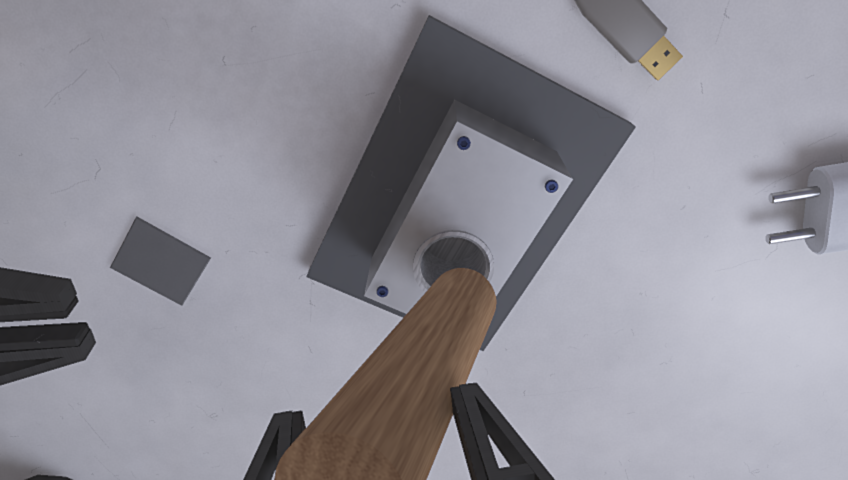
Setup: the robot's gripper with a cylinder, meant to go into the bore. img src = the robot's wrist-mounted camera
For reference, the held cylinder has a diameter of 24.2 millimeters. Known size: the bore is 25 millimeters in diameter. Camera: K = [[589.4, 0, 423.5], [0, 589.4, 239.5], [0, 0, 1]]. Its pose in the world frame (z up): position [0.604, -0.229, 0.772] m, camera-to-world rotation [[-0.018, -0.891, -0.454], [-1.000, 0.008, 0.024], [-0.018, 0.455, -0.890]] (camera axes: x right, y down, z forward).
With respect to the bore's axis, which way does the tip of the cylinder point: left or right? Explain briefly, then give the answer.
Tip at [462, 300]
50 mm back along its center line: [432, 350]
If it were straight, that would be at [470, 396]
The difference has a component of 34.7 px left
At about 3.54 px/mm, that's 34.7 / 3.54 = 9.8 mm
Its back end leans asin(9.8 / 50) = 11° that way, so its tip points right
Answer: Right

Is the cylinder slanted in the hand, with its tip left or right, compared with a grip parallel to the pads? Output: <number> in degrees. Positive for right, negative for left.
21

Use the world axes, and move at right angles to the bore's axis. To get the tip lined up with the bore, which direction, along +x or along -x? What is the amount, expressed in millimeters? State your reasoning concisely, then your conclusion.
Move right ≈ -2.7 mm, along [0.06, -1.00, 0.00]
Move farther from the camera ≈ -5.2 mm, along [-1.00, -0.06, 0.00]
x: -2.7 × 0.06 + -5.2 × -1.0 = 5.0 mm
Answer: +x, 5.0 mm

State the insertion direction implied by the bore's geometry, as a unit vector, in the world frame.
[0.00, 0.00, -1.00]

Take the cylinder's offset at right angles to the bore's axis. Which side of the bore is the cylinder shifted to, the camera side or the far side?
The far side, 5.2 mm.

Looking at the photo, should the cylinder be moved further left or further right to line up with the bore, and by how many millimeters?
Further left, 2.7 mm

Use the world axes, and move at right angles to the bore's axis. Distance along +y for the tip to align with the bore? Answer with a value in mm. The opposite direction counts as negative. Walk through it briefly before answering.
Move right ≈ -2.7 mm, along [0.06, -1.00, 0.00]
Move farther from the camera ≈ -5.2 mm, along [-1.00, -0.06, 0.00]
y: -2.7 × -1.0 + -5.2 × -0.06 = 3.0 mm
Answer: 3.0

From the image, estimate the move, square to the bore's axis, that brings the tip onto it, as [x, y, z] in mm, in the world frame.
[5.0, 3.1, 0.0]

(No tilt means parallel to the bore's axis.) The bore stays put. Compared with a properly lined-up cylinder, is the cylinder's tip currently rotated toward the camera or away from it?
The tip is rotated 17° away from the camera.

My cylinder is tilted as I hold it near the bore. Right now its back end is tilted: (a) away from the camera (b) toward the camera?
b

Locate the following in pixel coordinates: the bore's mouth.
[453, 268]

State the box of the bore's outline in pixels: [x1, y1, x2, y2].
[420, 239, 486, 296]

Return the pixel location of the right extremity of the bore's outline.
[486, 266]

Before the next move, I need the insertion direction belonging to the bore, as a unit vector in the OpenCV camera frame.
[0.02, -0.45, 0.89]

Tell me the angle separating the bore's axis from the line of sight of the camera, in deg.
30°

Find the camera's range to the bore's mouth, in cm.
22.4 cm

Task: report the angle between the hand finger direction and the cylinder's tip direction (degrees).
28°

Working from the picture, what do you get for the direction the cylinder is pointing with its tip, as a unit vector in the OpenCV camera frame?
[0.24, -0.18, 0.96]

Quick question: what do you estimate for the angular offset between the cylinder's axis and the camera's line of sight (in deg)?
19°

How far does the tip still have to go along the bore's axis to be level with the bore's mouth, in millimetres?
14.8 mm

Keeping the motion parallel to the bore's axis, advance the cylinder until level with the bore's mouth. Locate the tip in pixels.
[461, 279]
